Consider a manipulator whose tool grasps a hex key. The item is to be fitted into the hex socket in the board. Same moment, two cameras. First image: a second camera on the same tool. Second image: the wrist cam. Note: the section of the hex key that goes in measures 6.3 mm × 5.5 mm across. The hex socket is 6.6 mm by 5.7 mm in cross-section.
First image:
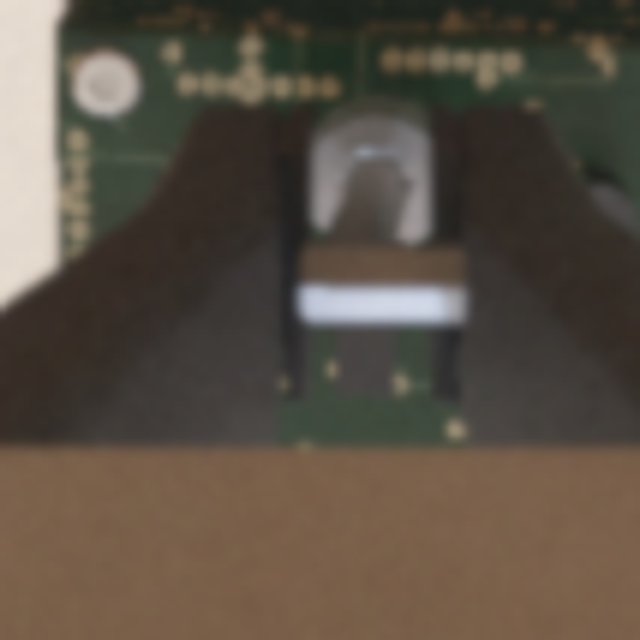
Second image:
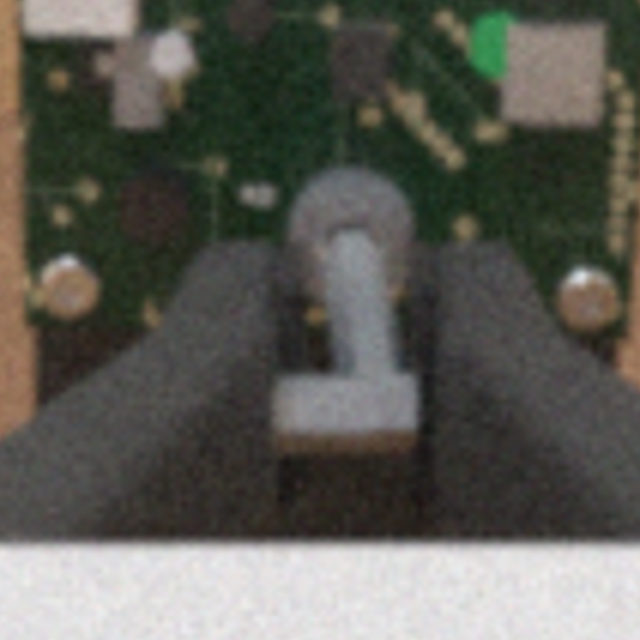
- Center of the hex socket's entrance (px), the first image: (376, 185)
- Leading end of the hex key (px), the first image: (375, 192)
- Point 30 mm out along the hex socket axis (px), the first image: (372, 290)
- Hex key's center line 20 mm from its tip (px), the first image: (360, 237)
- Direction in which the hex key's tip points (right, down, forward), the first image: [0.06, -0.13, 0.99]
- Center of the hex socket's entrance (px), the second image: (351, 249)
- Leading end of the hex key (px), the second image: (352, 255)
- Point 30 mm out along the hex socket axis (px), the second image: (354, 345)
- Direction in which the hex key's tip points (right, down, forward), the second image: [-0.06, -0.37, 0.93]
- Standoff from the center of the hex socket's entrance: 2.2 mm
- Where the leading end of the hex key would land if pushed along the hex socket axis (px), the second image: (351, 249)
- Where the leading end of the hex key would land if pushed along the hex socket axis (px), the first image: (375, 186)

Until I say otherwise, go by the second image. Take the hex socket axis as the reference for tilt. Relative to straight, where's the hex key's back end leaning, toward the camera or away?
It's leaning away from the camera.

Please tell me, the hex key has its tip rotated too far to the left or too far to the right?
Too far to the left.

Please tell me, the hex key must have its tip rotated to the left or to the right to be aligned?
To the right.

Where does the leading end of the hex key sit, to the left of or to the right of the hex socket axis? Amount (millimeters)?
0.0 mm

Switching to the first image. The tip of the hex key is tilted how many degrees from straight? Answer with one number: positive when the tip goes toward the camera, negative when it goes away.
-6°

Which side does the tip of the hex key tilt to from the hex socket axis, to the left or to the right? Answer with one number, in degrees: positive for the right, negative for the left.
3

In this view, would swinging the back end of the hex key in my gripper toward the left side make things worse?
Yes
